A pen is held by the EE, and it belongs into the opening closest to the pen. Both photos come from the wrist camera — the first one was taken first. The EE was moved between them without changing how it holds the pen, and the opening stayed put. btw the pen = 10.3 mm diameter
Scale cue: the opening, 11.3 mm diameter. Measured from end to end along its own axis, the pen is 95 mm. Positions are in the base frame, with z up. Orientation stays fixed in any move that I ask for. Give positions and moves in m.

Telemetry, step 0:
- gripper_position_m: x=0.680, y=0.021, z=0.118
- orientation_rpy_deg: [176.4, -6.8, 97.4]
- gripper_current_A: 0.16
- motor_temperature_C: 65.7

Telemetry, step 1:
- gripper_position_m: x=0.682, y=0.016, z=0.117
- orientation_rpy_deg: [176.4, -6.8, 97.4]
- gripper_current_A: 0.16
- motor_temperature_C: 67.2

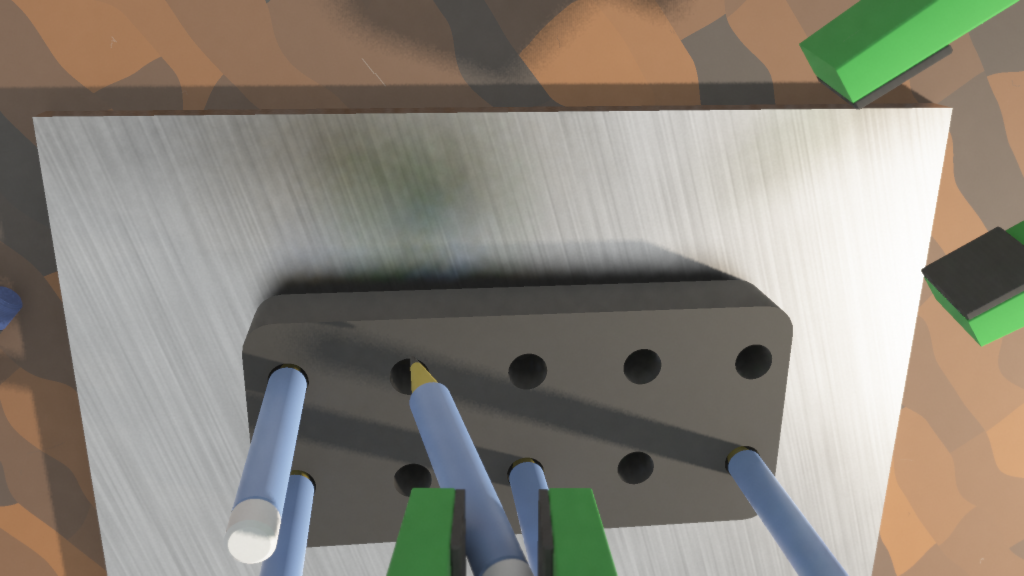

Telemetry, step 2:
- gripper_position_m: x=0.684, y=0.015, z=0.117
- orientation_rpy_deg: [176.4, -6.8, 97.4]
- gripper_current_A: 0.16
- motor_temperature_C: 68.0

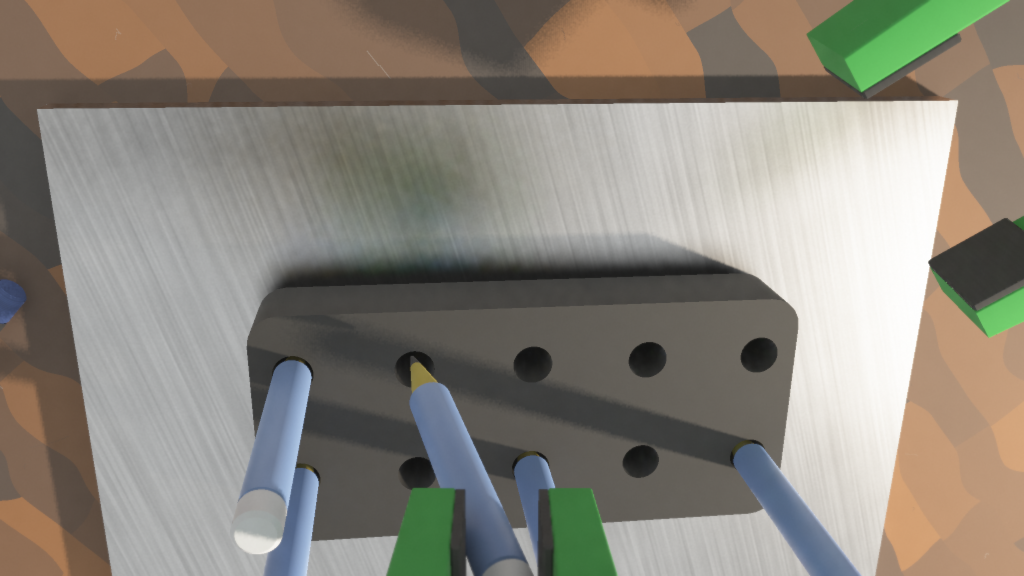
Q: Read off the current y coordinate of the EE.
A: 0.015
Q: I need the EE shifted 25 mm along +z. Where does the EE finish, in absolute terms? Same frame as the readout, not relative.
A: x=0.684, y=0.015, z=0.142
